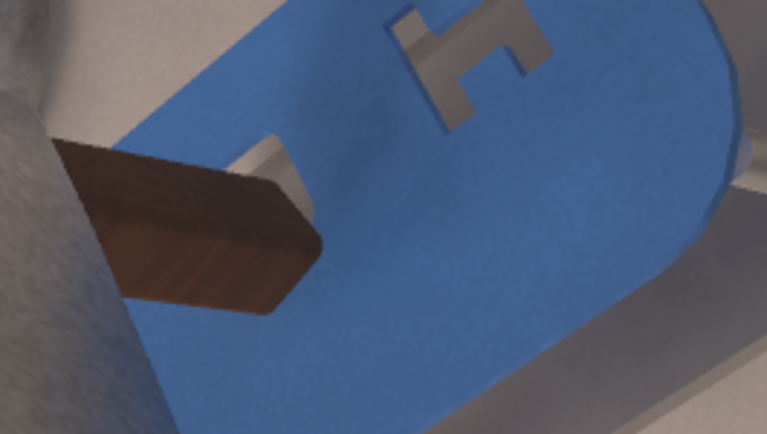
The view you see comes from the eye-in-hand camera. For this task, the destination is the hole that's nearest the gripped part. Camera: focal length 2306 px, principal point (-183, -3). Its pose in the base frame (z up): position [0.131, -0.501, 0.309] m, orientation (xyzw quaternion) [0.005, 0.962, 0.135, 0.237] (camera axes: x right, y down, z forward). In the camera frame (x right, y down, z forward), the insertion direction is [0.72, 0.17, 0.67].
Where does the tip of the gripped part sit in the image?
(265, 247)
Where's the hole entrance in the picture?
(254, 203)
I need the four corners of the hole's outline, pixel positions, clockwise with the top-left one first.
(190, 187), (271, 122), (321, 219), (237, 283)
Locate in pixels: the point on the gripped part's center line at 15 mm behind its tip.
(165, 231)
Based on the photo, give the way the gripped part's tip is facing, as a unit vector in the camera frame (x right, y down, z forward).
[0.72, 0.17, 0.67]
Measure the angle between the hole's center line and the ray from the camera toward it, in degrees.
36°
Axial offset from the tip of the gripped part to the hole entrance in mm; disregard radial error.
6 mm
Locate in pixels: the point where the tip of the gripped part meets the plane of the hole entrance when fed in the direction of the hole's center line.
(303, 253)
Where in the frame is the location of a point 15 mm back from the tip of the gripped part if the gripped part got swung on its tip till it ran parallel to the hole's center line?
(165, 231)
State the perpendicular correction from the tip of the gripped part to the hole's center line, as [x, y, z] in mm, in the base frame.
[5.8, -3.1, -3.7]
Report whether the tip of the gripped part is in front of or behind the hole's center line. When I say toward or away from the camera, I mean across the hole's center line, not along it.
in front
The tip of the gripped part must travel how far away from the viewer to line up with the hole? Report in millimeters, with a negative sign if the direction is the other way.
6
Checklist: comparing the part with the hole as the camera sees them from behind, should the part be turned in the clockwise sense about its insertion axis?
Yes
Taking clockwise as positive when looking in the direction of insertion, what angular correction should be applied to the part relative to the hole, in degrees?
13°
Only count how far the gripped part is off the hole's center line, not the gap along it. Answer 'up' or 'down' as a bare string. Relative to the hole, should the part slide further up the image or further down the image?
up
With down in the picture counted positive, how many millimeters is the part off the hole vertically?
4 mm
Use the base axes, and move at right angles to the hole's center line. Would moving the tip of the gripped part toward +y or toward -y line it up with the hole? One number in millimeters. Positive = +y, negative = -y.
-3
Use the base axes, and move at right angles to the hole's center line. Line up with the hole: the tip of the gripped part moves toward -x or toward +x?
+x
